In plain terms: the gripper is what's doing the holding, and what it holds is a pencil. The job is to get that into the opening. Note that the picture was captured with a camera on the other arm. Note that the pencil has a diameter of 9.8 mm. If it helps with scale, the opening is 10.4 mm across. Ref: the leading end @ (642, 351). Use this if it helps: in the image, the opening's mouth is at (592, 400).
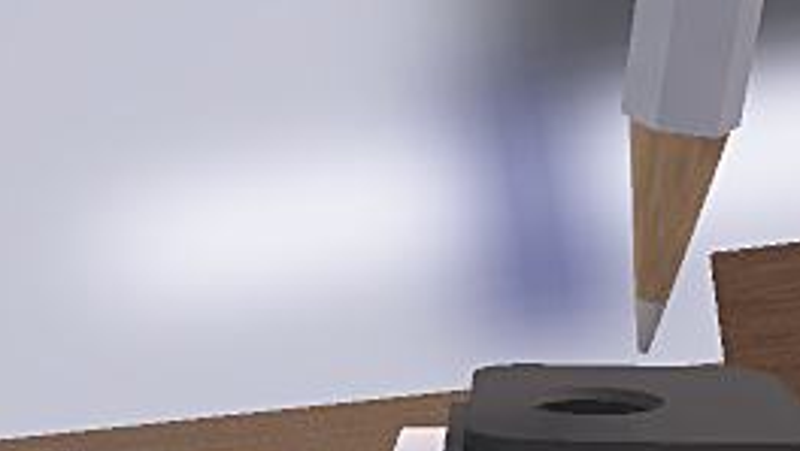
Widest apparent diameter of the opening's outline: 122 px
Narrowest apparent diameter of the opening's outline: 23 px
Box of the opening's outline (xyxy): [531, 388, 653, 412]
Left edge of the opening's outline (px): (531, 398)
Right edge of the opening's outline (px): (653, 402)
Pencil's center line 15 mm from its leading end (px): (669, 185)
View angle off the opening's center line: 79°
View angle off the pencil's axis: 66°
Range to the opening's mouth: 12.3 cm
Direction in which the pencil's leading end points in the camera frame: [-0.14, 0.90, 0.42]
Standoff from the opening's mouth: 4.1 mm
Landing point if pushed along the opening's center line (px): (641, 397)

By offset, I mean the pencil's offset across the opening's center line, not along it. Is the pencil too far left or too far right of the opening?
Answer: right

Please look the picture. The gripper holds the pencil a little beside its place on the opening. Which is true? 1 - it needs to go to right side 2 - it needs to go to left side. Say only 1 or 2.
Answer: 2

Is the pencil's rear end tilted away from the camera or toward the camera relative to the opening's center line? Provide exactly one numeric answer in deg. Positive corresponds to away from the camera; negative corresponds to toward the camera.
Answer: -15

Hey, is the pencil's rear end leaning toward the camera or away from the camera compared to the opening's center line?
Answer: Toward

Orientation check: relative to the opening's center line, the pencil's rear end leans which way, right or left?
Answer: Right

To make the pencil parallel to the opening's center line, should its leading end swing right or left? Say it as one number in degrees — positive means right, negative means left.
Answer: +6

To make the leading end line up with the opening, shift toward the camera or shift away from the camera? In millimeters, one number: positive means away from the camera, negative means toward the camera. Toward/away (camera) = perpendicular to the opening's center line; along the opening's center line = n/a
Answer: -2.0
